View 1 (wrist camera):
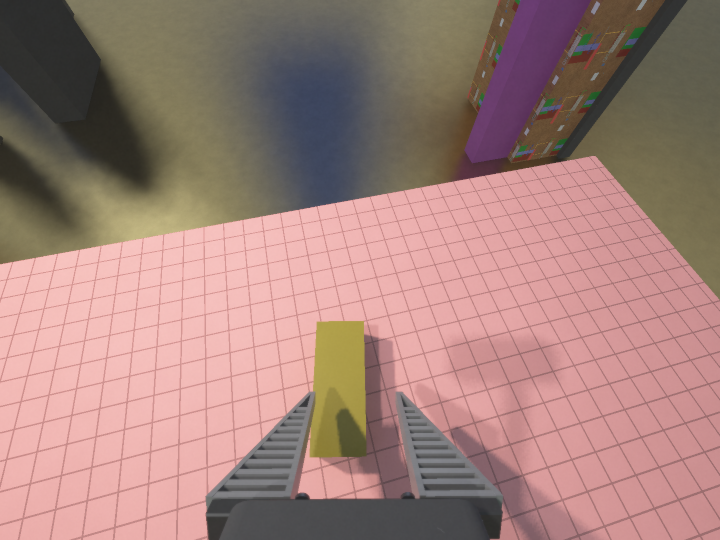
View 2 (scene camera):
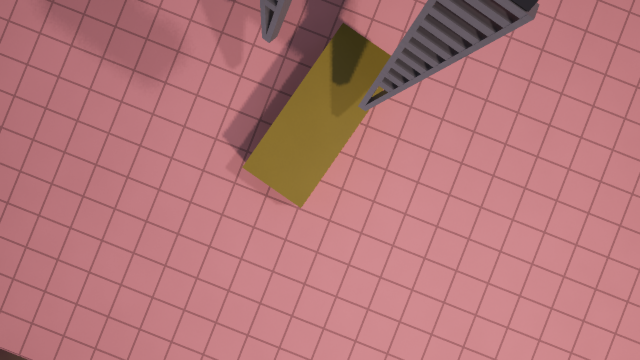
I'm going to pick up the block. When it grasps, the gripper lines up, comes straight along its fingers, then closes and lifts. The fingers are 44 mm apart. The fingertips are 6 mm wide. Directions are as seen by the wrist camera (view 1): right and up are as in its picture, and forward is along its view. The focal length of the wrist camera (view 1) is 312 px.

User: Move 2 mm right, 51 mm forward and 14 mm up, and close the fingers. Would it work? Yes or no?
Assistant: No

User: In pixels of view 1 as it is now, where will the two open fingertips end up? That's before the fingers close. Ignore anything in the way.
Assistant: (328, 348) and (390, 348)

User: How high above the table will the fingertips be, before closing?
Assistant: 12 mm

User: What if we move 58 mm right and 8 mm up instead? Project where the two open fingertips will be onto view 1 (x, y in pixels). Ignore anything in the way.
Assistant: (420, 382) and (499, 382)

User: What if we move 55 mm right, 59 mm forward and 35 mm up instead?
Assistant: (401, 317) and (461, 317)
